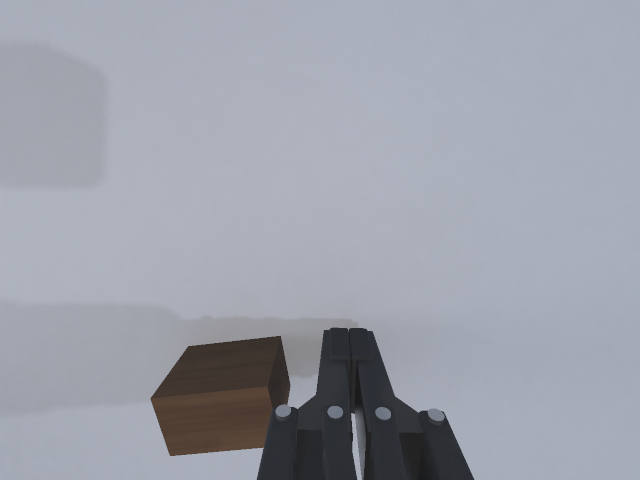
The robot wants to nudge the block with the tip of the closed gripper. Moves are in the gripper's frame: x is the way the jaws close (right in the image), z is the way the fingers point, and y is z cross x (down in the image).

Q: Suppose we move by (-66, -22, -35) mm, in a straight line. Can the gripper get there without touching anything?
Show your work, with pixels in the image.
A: Path of the gripper's tip: (347, 353) to (154, 357)
Height above the table: 8 mm to 44 mm
After 22 mm, a finger hits the block at (271, 404).
Answer: No.
